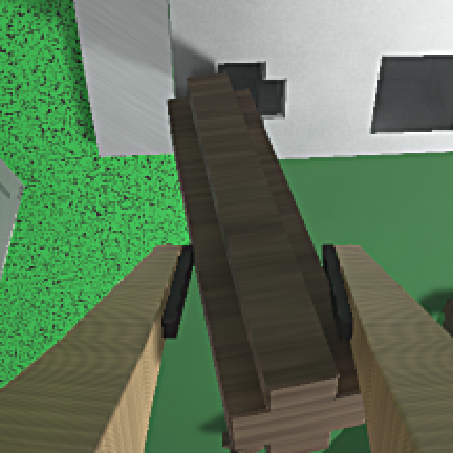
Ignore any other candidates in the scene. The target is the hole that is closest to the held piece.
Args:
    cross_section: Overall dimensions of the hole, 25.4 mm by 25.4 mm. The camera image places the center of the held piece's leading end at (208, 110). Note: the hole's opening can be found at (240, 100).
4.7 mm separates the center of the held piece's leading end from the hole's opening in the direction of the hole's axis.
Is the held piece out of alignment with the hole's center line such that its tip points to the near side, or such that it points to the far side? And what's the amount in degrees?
6° to the far side
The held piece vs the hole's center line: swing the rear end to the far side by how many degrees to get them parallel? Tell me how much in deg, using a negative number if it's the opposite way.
+6
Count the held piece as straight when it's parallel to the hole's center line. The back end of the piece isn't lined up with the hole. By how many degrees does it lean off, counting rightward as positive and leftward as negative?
+7°
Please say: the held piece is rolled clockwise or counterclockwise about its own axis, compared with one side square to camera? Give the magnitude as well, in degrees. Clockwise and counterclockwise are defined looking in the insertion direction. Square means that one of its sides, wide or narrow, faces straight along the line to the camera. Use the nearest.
10° clockwise
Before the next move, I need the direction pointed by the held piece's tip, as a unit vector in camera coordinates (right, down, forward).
[-0.21, -0.54, 0.82]
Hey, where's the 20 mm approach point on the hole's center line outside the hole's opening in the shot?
(245, 143)
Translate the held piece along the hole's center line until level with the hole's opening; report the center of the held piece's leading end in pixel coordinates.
(208, 101)
